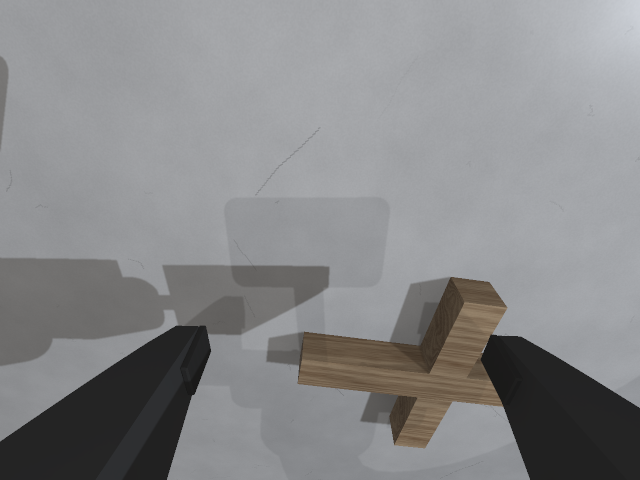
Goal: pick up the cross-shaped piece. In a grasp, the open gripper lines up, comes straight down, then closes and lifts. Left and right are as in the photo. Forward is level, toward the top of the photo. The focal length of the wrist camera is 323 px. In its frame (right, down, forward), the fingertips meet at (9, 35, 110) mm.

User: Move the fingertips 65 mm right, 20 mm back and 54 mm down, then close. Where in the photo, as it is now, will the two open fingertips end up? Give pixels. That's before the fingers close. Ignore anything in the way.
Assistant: (373, 287) and (557, 292)

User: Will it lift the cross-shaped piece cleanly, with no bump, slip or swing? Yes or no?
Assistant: Yes
